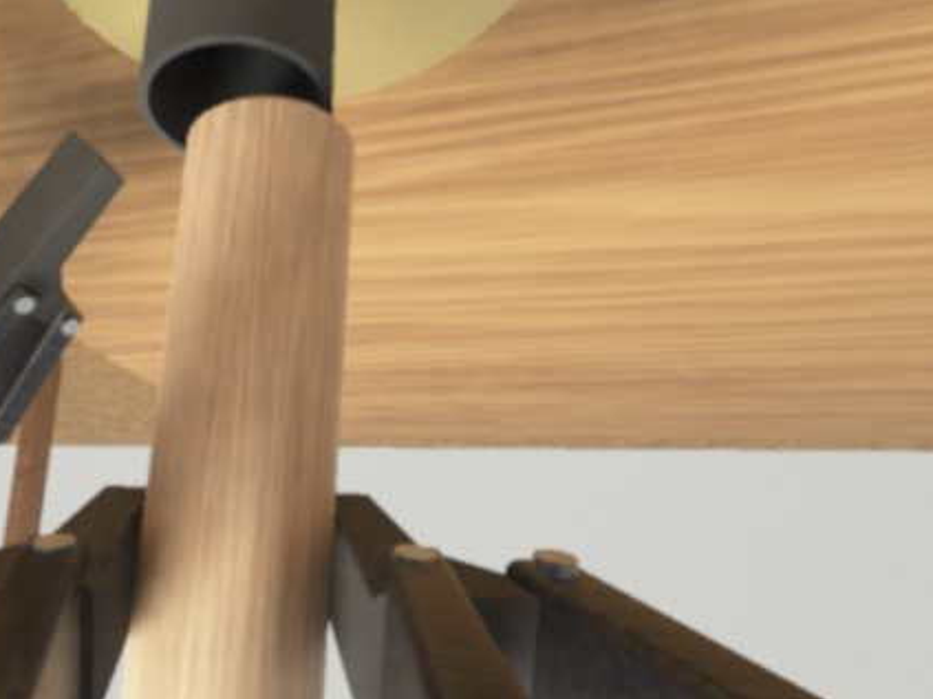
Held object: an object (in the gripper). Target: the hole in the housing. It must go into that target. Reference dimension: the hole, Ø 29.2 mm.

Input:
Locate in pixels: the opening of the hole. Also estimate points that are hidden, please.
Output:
(235,110)
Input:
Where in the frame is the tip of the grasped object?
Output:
(272,141)
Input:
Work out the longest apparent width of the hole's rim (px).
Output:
177 px
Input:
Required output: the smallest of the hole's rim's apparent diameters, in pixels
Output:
118 px
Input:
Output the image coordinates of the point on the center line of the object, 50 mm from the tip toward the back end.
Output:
(246,431)
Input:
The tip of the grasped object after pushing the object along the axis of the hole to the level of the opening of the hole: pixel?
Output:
(272,126)
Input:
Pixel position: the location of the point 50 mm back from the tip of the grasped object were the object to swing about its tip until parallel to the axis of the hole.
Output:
(256,430)
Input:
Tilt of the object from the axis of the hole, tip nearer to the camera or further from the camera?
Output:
Nearer
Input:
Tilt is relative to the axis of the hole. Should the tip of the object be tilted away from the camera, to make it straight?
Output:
Yes
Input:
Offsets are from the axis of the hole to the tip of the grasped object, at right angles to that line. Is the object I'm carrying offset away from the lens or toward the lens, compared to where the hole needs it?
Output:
It's offset away from the lens.
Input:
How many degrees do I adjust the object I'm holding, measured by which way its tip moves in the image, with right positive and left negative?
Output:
-2°
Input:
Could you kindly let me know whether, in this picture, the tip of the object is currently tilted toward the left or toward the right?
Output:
The tip is tilted toward the right.
